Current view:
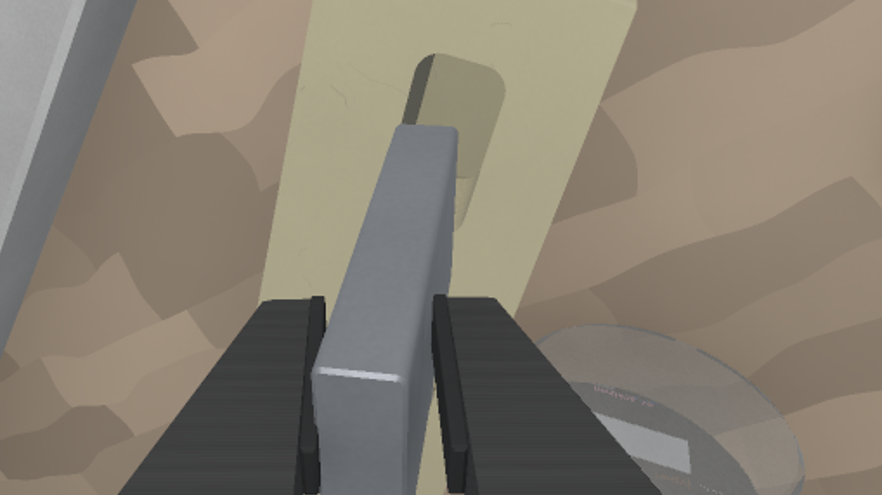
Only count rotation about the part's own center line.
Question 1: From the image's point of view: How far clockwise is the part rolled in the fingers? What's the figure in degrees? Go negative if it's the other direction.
0
